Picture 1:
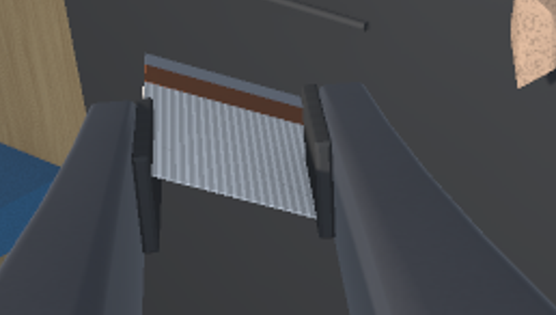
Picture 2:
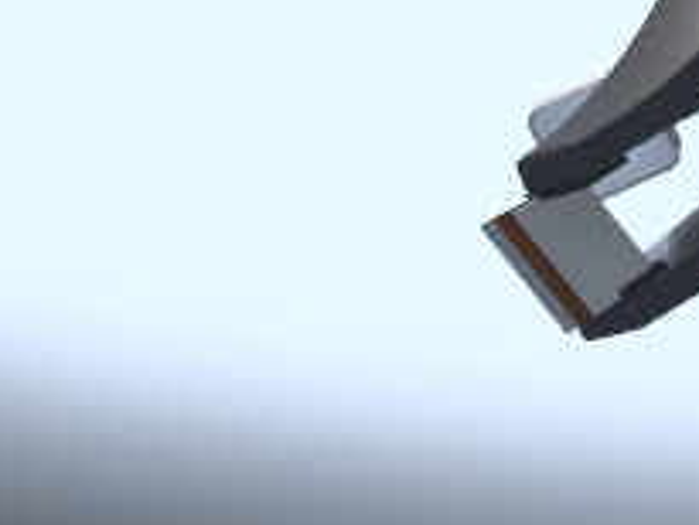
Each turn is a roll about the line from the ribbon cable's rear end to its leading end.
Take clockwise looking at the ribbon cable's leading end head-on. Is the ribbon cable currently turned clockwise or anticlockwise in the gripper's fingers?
anticlockwise
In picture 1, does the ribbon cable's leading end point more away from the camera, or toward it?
away
